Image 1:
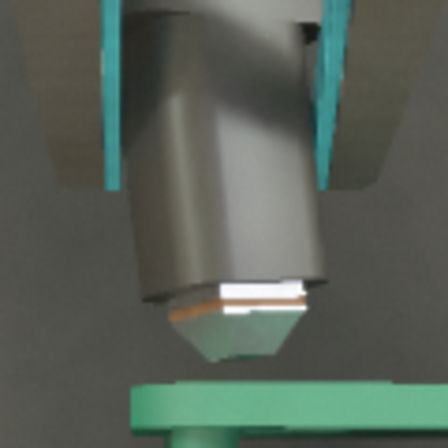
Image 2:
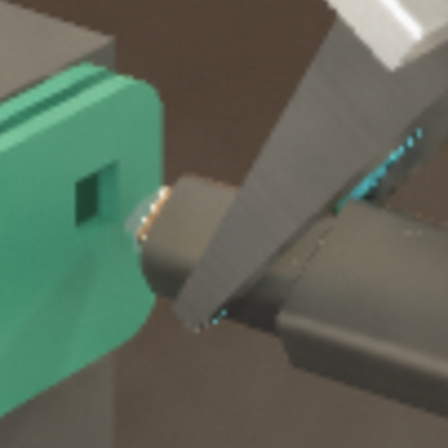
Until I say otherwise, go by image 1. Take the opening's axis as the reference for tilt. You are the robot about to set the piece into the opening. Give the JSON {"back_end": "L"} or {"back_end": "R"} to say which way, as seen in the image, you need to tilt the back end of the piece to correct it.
{"back_end": "R"}
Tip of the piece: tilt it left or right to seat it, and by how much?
Left by 6°
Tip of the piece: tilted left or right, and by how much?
Right by 6°
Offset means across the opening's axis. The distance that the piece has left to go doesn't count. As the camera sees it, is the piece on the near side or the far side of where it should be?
the far side
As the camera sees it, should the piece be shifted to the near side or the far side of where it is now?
the near side
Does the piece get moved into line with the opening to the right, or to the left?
right
